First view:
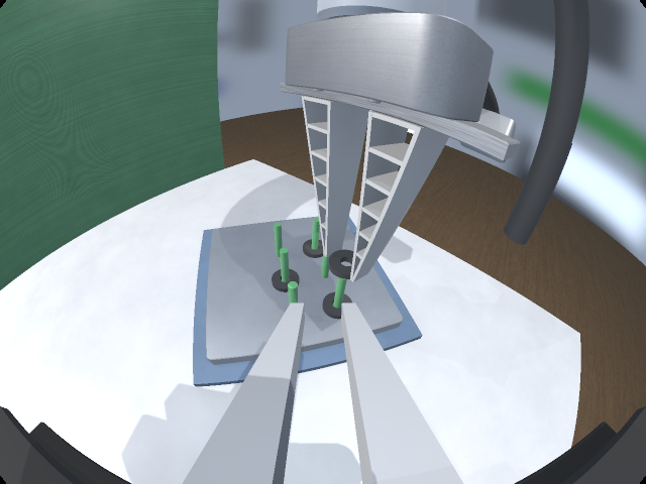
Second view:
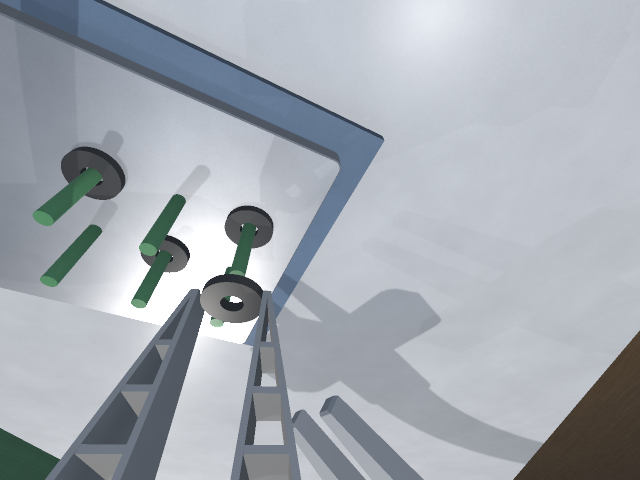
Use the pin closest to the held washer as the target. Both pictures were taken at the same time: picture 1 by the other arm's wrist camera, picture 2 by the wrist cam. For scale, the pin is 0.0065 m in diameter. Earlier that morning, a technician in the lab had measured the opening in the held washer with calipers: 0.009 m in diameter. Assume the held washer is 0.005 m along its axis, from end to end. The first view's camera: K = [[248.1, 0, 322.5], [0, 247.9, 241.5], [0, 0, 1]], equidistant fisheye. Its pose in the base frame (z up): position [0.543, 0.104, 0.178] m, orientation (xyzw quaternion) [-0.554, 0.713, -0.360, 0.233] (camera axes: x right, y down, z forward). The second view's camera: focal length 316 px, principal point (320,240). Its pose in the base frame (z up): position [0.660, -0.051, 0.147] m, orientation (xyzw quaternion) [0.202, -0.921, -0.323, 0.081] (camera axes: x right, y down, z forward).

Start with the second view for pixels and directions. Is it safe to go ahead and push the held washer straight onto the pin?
Yes. It's lined up and straight, so guide it straight on.
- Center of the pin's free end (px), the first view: (342,276)
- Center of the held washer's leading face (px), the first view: (346,266)
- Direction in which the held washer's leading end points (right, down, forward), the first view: [-0.07, 0.78, 0.63]
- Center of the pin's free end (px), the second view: (237,275)
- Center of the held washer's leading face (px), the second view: (234,294)
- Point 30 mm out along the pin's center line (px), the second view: (220,338)
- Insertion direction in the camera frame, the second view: [-0.02, -0.63, 0.78]
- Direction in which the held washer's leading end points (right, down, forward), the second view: [-0.01, -0.62, 0.78]
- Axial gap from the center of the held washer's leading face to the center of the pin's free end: 10.7 mm
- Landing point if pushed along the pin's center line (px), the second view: (239,275)
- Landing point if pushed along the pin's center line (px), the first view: (344,277)

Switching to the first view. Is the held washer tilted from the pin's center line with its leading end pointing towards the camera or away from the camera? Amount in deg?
0°

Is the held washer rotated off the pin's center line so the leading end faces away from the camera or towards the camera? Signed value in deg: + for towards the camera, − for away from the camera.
0
